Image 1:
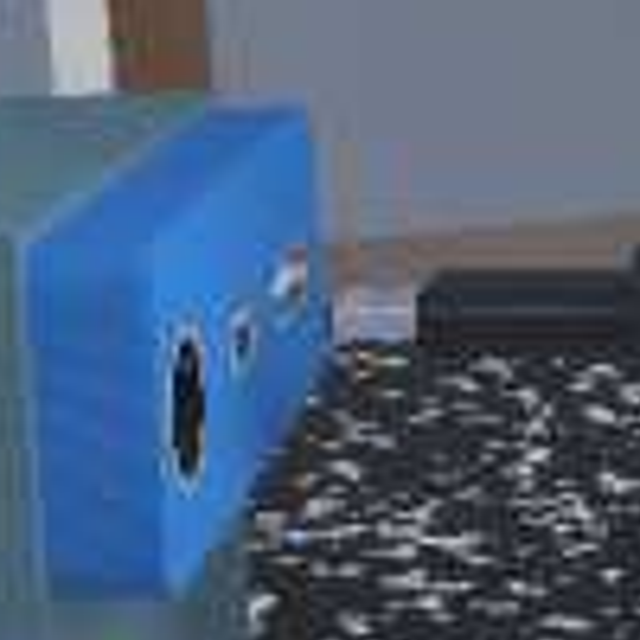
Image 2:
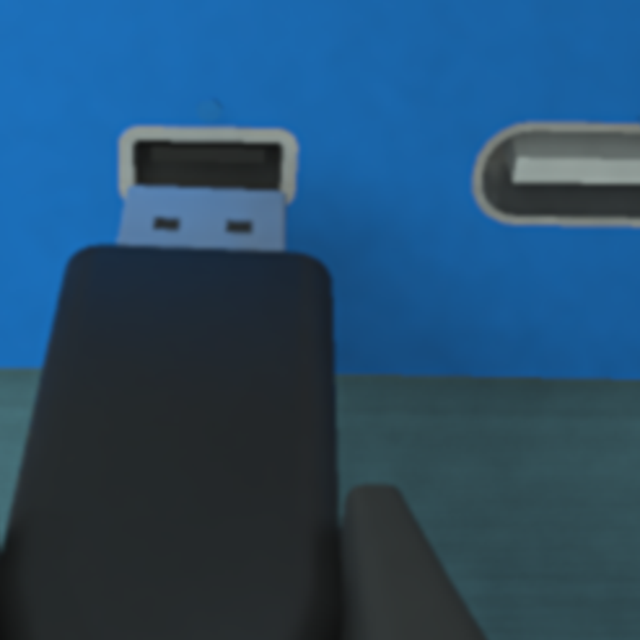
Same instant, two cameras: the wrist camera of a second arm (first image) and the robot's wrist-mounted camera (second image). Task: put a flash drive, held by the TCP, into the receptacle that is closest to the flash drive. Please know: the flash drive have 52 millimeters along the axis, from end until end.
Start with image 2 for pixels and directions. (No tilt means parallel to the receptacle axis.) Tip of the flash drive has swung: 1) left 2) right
2
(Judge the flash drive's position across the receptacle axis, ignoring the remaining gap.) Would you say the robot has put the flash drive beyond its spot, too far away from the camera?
No
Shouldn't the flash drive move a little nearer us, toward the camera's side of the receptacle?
No
